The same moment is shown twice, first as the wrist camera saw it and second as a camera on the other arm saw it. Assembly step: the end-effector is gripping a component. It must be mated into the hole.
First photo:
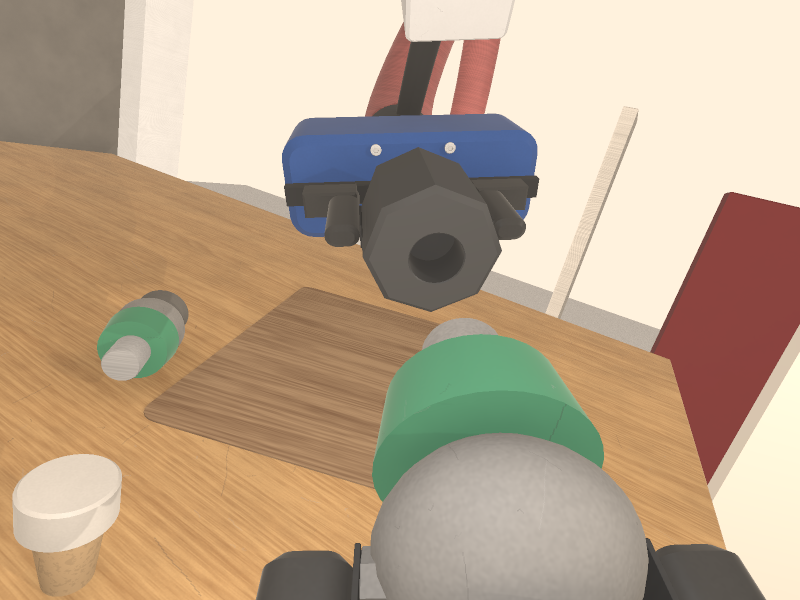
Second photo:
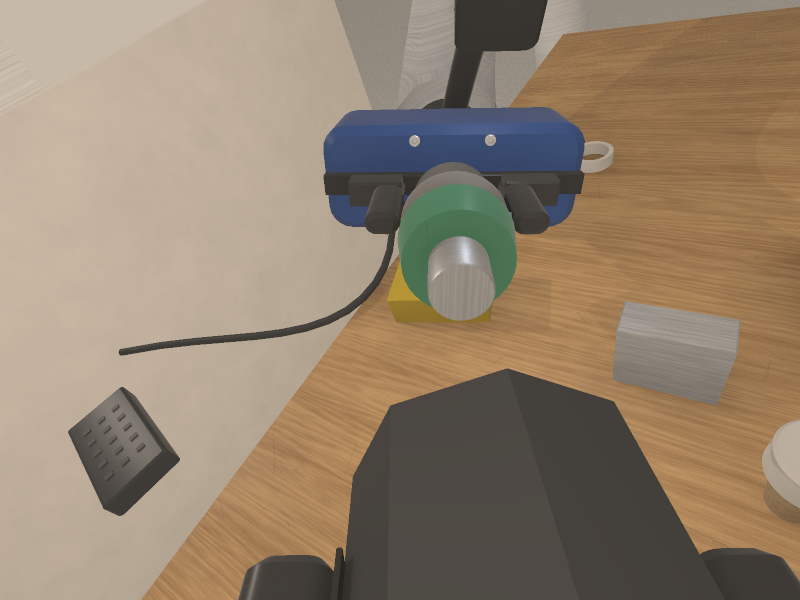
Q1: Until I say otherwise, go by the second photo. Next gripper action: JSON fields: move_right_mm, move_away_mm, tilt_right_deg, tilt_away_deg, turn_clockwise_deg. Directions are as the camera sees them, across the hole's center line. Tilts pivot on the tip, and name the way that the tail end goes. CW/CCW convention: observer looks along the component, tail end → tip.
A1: {"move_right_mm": -3.2, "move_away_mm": 3.3, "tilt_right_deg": -4, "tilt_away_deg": -1, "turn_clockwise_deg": 0}
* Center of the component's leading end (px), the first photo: (461, 348)
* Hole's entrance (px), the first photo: (436, 259)
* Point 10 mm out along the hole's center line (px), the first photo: (441, 273)
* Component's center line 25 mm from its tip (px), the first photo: (477, 429)
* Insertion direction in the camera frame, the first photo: [-0.08, -0.54, 0.84]
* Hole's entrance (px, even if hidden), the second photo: (483, 468)
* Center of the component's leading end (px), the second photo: (461, 294)
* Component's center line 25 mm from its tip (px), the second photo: (457, 254)
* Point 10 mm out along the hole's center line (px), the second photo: (475, 426)
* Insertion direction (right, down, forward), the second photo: [0.01, 0.54, -0.84]
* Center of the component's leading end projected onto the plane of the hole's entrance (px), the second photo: (498, 454)
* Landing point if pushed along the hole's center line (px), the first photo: (430, 249)
